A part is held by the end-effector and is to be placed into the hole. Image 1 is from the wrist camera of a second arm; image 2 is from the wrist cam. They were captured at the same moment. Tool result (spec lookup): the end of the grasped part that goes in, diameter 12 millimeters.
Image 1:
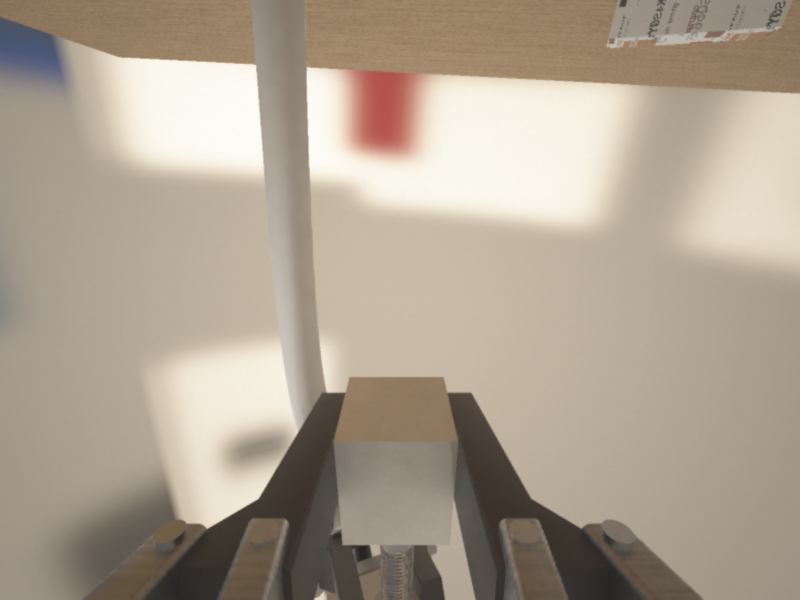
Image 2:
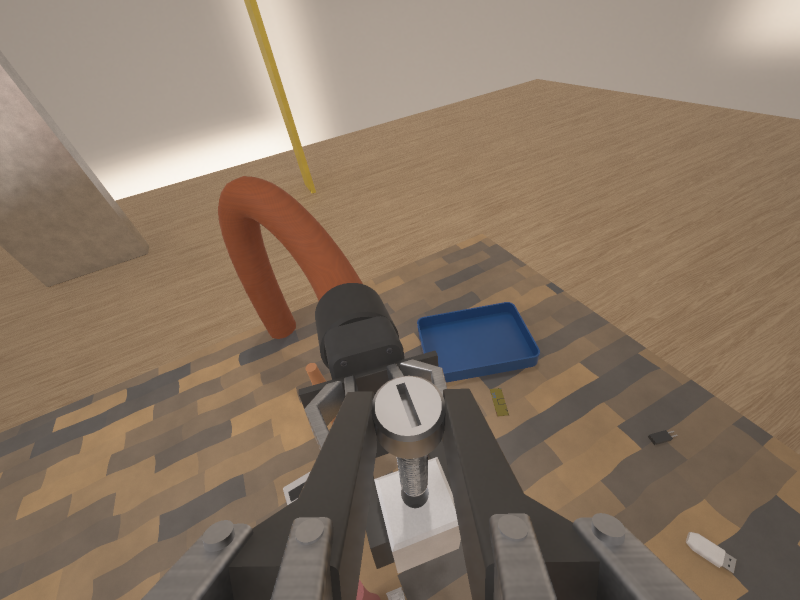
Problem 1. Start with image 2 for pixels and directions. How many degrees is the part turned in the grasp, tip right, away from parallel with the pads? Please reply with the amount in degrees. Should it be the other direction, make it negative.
1
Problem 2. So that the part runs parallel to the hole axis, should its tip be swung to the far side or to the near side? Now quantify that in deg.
0°
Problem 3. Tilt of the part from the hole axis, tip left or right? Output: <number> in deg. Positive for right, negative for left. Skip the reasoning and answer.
0
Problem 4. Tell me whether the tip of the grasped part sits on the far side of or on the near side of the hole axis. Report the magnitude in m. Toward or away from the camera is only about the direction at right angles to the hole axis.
Far side, 0.0001 m
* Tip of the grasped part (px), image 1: [396, 535]
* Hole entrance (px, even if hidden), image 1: [396, 510]
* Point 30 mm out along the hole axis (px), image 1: [396, 569]
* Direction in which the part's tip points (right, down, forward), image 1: [0.00, -0.93, -0.36]
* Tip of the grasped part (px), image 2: [414, 481]
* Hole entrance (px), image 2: [414, 492]
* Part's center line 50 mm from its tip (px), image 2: [409, 419]
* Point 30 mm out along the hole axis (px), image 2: [412, 463]
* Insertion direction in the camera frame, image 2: [0.06, 0.75, 0.66]
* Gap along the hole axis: 0.0116 m
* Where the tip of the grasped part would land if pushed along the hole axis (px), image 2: [414, 492]
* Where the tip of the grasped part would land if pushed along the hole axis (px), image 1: [396, 511]
